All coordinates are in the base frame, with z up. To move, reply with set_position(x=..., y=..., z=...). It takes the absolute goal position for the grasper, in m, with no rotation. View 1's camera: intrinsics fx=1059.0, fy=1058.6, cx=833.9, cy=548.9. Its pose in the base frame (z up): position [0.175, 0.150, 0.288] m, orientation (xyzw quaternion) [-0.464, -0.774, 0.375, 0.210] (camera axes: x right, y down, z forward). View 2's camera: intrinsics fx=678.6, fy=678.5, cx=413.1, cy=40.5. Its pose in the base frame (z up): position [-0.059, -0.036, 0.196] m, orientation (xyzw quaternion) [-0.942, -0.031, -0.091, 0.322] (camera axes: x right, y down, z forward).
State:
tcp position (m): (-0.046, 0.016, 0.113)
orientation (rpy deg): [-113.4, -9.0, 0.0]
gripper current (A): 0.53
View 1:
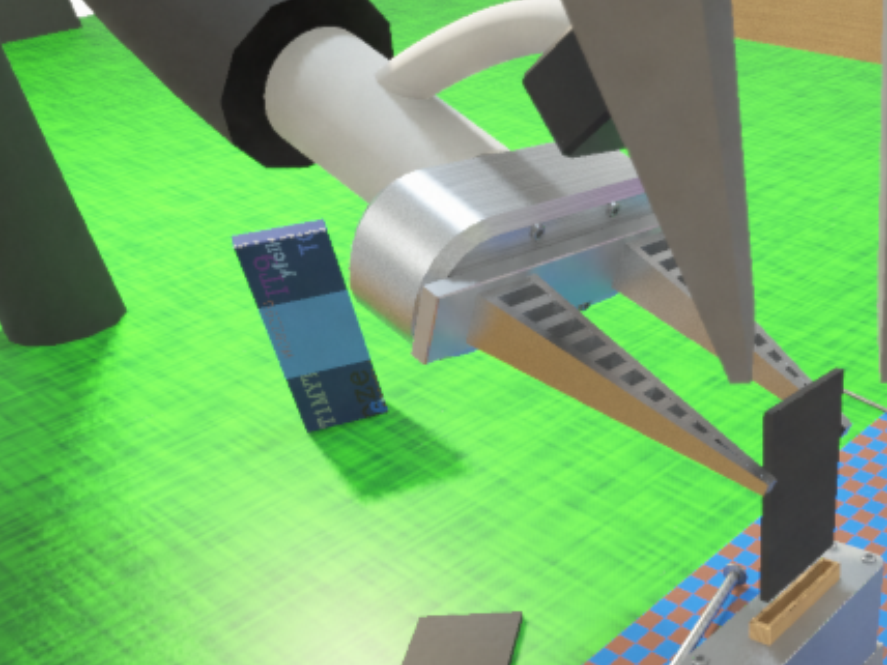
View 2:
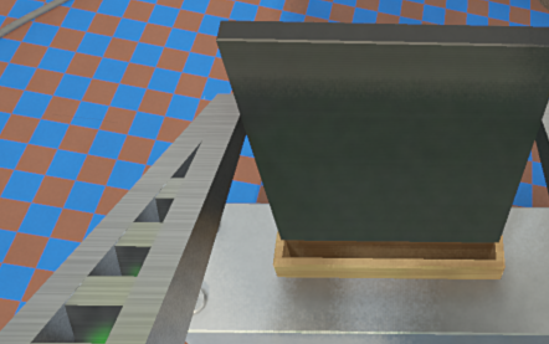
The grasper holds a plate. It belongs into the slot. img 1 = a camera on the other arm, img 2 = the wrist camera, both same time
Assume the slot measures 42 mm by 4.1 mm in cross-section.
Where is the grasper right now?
(-0.046, 0.016, 0.113)
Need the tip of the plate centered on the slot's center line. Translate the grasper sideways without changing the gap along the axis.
set_position(x=-0.046, y=0.016, z=0.113)
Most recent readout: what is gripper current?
0.53 A
